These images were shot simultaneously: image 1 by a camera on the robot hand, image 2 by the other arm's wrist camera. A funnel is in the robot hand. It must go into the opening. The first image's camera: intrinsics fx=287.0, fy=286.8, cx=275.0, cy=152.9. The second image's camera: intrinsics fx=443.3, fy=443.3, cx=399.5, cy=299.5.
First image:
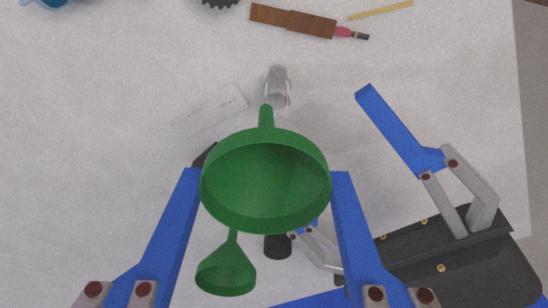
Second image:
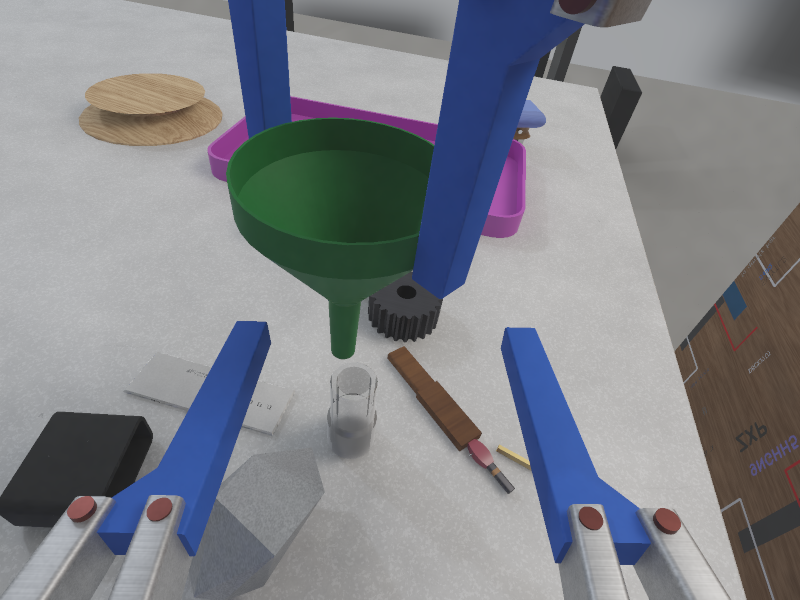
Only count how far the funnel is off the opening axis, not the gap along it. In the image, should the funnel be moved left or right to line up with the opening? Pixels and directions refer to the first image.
Right
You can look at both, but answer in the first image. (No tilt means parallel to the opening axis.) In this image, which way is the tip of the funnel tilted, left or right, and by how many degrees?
Left, 2 degrees
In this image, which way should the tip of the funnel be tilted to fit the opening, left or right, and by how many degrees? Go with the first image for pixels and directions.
Right, 2 degrees
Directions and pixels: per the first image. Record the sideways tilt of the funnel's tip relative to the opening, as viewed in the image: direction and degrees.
Left, 2°
